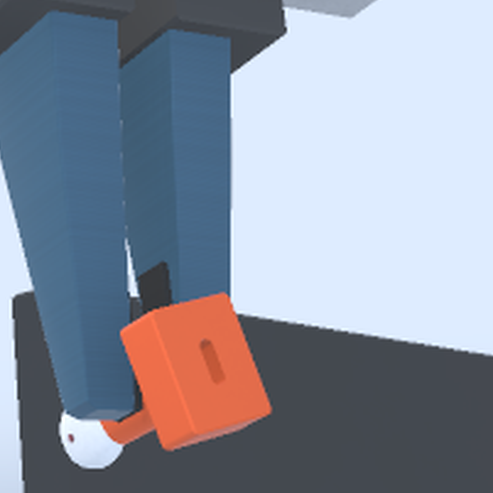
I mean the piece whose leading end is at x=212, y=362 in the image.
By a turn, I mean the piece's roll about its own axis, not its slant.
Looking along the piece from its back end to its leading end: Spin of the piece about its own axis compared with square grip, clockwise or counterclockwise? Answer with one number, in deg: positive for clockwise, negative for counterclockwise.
15

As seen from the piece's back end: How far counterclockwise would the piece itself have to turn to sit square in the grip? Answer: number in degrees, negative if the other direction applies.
15

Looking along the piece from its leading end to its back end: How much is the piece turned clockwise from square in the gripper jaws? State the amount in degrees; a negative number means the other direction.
-15

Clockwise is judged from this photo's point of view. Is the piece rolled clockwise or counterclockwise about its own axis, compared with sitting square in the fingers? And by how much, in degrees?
counterclockwise, 15 degrees
